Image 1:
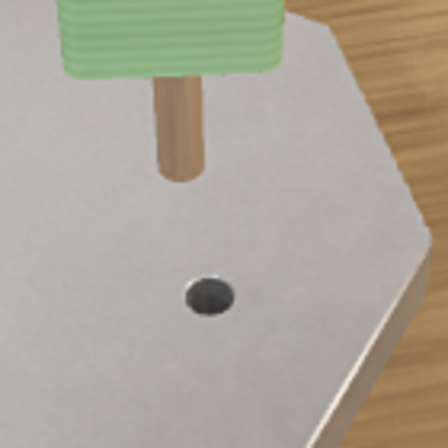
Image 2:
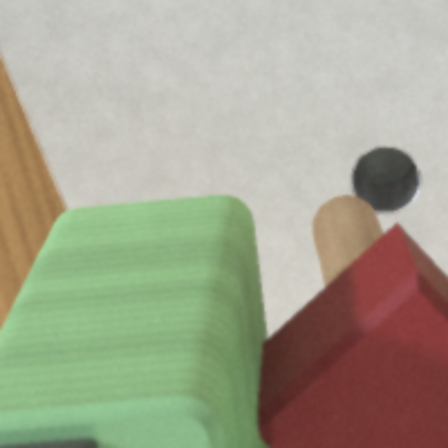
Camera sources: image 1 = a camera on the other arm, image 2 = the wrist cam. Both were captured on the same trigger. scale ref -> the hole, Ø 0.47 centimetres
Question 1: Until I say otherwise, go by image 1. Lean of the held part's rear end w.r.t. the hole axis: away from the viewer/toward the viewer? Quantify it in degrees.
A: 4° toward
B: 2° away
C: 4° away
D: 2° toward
C
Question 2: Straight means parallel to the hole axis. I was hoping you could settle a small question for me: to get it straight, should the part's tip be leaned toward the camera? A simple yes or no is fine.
No
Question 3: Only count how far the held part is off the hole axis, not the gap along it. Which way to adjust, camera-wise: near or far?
Far.
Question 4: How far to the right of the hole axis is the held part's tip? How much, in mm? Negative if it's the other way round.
-2
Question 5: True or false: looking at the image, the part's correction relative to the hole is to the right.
True
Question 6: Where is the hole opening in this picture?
(209, 295)
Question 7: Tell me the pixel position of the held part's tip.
(181, 168)
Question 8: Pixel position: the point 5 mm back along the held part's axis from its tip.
(179, 123)
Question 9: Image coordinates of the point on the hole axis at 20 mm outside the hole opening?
(208, 149)
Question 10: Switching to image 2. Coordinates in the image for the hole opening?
(386, 180)
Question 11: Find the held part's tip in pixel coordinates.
(345, 227)
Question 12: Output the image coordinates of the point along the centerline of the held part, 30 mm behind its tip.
(394, 383)
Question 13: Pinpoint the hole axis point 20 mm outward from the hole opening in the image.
(396, 257)
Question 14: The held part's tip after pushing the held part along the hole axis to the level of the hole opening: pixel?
(341, 150)
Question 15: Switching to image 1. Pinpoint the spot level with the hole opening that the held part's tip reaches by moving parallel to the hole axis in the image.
(185, 320)
